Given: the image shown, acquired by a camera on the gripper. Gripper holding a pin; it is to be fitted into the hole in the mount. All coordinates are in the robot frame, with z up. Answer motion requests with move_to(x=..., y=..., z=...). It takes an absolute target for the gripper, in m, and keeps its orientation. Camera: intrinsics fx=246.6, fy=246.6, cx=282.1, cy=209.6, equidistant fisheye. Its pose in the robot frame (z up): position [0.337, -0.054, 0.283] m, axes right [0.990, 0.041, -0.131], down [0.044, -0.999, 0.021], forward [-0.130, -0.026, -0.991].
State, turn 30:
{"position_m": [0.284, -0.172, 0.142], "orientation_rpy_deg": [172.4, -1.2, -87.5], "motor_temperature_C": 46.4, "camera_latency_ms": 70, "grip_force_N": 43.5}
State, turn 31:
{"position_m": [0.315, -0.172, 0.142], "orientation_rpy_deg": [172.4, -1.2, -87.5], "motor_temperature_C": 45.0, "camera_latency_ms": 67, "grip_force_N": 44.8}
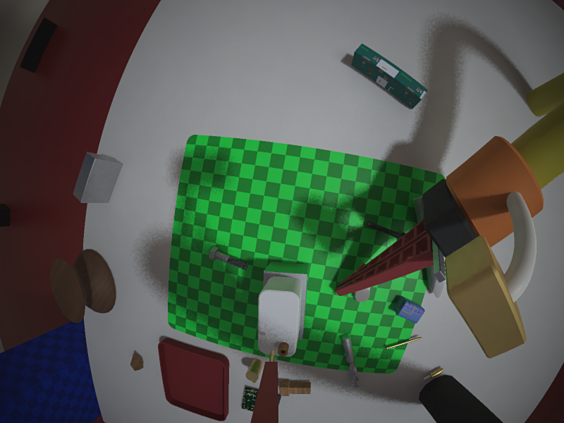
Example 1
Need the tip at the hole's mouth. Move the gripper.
move_to(x=0.322, y=-0.182, z=0.130)
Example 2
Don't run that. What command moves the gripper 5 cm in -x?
move_to(x=0.265, y=-0.172, z=0.142)
